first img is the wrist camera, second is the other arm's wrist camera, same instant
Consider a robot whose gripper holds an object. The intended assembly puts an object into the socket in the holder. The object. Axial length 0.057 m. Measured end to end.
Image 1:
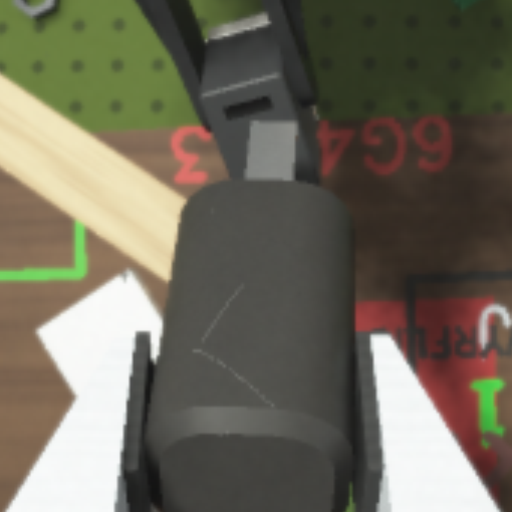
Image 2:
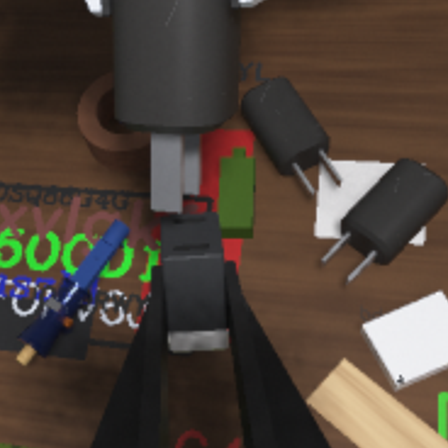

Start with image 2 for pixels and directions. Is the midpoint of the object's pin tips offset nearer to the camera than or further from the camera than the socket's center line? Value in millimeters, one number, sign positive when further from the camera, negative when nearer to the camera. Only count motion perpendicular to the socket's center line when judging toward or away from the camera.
-1.6
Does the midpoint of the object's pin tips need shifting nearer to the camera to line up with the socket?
no
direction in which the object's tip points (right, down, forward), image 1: [0.06, -0.67, 0.74]
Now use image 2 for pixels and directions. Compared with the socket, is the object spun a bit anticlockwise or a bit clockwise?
clockwise
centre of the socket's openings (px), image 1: (261, 143)
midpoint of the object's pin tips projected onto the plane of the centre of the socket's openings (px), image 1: (273, 130)
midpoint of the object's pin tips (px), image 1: (273, 159)
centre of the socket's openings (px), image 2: (190, 233)
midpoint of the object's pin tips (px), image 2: (176, 202)
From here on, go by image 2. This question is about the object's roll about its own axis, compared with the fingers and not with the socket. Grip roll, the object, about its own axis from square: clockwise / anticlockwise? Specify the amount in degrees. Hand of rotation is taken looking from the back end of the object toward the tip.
0 deg
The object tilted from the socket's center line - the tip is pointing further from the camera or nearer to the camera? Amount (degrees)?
nearer, 7 deg
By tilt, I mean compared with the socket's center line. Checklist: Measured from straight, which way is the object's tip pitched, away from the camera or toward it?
The tip is pitched 7° toward the camera.
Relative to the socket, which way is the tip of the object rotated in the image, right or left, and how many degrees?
Left, 5 degrees
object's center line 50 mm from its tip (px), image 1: (251, 442)
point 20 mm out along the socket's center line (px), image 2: (184, 146)
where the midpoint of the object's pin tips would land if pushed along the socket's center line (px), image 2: (179, 237)
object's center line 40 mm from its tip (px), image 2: (177, 6)
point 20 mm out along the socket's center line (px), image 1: (258, 219)
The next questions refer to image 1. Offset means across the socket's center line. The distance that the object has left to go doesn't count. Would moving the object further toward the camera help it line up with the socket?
No
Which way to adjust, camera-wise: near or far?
Far.
